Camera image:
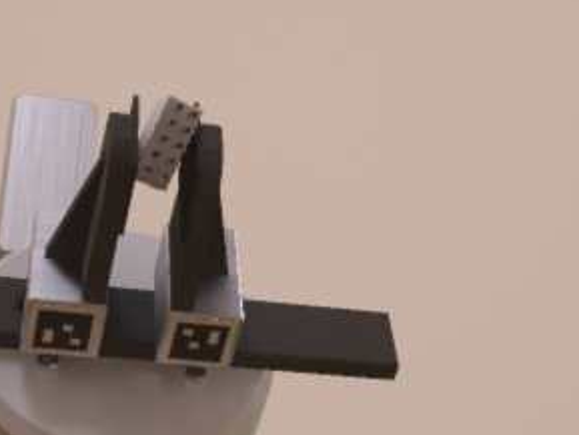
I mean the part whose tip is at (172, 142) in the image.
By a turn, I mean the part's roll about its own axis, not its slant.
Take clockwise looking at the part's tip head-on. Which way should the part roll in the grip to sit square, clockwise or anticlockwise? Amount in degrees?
Anticlockwise, 18.6°
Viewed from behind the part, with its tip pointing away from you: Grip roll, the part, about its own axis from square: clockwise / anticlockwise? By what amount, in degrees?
Anticlockwise, 18.6°
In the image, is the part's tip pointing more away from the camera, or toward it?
Toward
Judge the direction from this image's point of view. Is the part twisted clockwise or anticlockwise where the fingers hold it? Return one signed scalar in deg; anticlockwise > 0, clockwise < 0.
-18.6
